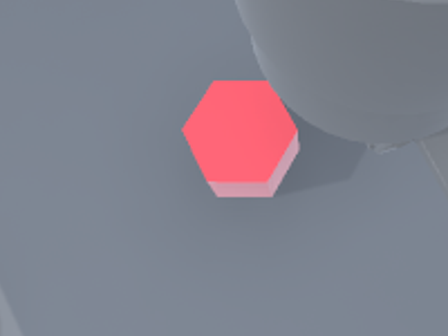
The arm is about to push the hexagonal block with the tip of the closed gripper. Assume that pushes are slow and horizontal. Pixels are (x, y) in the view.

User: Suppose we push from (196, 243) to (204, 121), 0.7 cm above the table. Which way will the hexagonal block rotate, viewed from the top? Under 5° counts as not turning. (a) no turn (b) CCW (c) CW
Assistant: c
